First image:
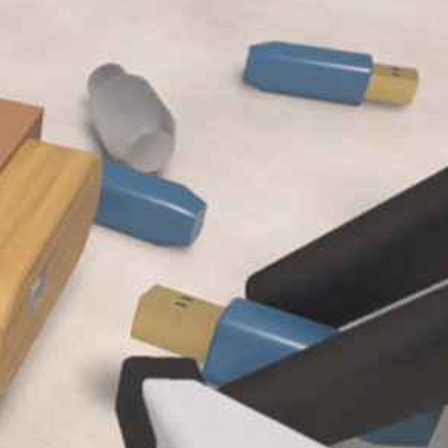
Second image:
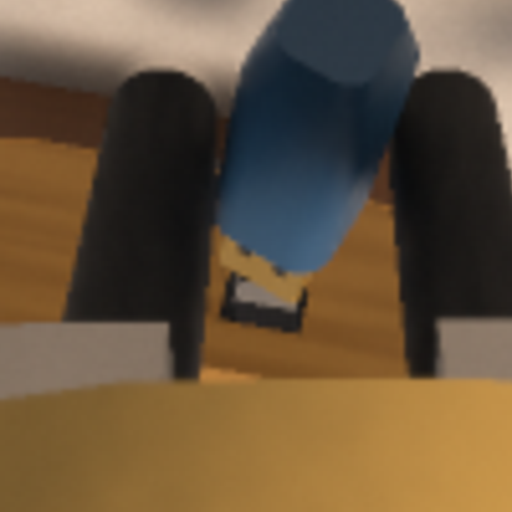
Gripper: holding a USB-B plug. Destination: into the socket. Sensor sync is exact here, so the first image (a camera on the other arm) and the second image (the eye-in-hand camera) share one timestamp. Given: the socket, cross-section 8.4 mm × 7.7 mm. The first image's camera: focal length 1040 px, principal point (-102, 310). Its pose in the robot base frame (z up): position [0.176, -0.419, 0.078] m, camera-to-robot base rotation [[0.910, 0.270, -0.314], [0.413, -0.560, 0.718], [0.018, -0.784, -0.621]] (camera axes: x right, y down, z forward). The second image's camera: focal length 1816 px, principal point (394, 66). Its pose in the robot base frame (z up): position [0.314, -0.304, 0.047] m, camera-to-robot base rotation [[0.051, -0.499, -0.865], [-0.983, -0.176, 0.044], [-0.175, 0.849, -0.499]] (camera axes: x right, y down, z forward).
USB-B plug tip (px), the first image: (141, 311)
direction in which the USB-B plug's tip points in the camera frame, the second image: [-0.17, 0.47, 0.87]
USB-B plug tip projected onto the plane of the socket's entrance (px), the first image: (36, 282)
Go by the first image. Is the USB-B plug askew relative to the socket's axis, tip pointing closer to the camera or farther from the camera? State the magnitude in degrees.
6 degrees farther
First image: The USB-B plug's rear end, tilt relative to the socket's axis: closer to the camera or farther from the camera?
closer
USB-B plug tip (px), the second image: (275, 253)
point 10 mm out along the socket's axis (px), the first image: (98, 308)
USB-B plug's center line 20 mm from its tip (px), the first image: (271, 356)
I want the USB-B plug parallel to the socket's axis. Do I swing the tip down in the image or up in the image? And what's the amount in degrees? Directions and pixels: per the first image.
4 degrees down
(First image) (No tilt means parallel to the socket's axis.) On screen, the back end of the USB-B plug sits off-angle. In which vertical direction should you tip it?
Up
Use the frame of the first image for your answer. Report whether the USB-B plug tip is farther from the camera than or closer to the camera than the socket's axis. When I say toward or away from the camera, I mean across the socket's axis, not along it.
closer
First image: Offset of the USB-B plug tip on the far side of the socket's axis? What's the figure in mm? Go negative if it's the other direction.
-3.2
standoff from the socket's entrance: 16.9 mm
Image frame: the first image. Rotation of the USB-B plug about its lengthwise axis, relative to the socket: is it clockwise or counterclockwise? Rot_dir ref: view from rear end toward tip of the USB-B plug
clockwise
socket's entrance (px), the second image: (266, 292)
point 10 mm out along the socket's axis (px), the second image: (265, 251)
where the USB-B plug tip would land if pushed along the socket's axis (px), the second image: (276, 322)
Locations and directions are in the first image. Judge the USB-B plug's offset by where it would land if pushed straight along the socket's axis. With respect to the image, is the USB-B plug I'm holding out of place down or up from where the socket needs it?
up
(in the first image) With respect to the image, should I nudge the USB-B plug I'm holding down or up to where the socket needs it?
down
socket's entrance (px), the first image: (38, 291)
